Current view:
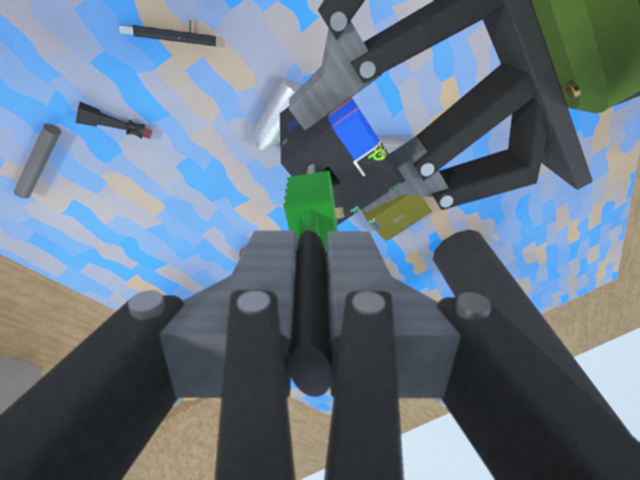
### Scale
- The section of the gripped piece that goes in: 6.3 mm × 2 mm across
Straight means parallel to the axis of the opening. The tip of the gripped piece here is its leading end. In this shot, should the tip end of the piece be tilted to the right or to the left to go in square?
It should be tilted to the left.
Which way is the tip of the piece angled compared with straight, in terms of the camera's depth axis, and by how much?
Away from the camera, 2°
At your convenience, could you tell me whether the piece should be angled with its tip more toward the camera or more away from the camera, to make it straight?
Toward
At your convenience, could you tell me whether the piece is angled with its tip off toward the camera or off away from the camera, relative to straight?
Away
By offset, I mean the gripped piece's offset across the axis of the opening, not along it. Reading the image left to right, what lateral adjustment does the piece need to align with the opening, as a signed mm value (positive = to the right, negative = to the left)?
+5.2 mm
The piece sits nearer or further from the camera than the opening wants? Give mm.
Nearer, 2.6 mm.
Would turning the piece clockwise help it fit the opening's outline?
No.
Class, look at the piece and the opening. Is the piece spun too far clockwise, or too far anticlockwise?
clockwise
